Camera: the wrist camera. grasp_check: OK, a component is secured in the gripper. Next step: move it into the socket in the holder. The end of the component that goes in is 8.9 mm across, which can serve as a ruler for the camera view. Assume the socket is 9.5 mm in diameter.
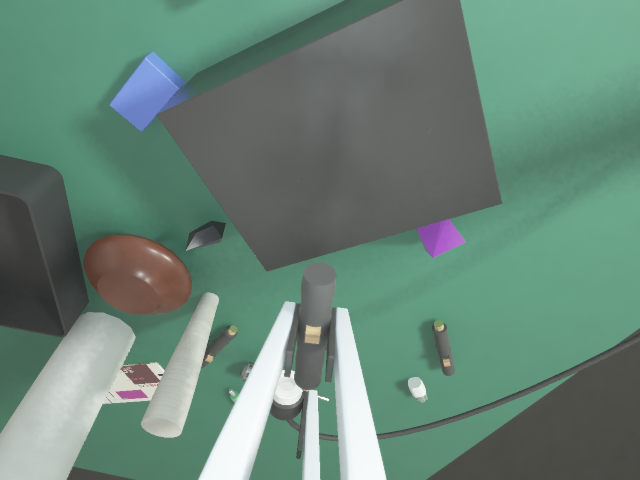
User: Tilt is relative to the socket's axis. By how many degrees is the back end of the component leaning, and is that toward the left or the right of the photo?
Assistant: 2°, toward the left.

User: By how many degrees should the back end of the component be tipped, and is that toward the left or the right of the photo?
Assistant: 2°, toward the right.

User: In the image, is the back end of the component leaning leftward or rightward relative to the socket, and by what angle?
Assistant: Leftward, 2°

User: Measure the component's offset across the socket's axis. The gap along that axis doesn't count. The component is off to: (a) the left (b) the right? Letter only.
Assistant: b

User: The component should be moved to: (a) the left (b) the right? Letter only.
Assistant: a

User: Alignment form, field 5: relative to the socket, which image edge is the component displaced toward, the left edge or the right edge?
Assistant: Right edge

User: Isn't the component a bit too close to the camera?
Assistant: Yes
